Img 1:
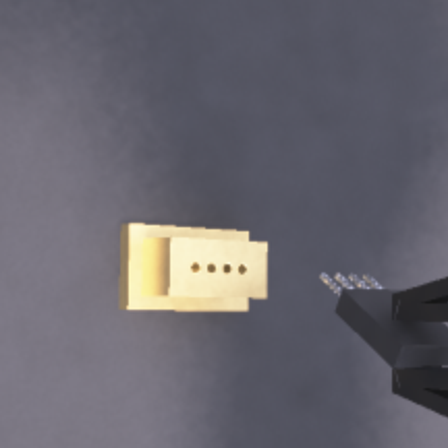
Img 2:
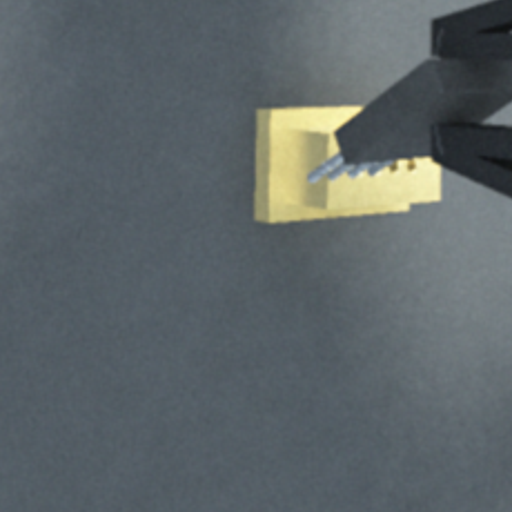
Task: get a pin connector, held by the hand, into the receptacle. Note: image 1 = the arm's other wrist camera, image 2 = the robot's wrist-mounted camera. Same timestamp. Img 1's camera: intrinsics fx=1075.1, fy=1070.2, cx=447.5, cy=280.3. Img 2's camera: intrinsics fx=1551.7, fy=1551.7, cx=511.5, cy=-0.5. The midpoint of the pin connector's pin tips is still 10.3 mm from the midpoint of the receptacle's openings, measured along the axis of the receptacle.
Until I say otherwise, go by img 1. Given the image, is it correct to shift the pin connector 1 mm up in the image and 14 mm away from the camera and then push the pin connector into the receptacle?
No. That move goes the wrong way. Swing the pin connector's back end 29.0 deg up in the image and 3.0 deg away from the camera, pivoting on its tip. Shift the pin connector 1 mm up in the image and 14 mm toward the camera. Then slide it straight in.
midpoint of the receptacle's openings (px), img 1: (220, 268)
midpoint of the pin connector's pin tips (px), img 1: (344, 276)
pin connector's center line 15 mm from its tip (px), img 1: (402, 329)
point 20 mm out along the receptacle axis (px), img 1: (305, 267)
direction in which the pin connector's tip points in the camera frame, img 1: [-0.58, -0.49, 0.65]
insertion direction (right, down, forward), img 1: [-0.70, 0.00, 0.72]
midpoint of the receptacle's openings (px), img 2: (385, 167)
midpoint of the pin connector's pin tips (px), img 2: (341, 175)
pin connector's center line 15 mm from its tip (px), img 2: (434, 107)
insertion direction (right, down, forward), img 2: [-0.70, 0.00, 0.72]
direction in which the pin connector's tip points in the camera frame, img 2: [-0.64, 0.49, 0.60]
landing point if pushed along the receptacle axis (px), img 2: (279, 167)
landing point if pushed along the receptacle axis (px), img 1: (301, 276)
